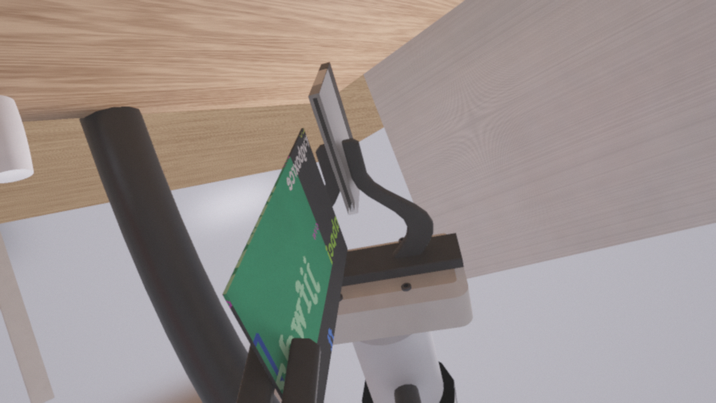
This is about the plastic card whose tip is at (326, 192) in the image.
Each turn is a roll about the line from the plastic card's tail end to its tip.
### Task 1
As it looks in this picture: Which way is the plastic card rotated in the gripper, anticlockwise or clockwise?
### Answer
anticlockwise
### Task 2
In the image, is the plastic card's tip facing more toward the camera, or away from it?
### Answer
away
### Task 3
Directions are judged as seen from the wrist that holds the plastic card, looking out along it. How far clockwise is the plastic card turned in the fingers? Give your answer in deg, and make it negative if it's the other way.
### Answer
-16.7
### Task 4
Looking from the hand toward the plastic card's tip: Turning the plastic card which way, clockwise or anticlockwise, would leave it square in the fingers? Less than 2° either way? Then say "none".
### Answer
clockwise
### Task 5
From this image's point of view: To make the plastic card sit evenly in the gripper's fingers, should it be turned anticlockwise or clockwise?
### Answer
clockwise
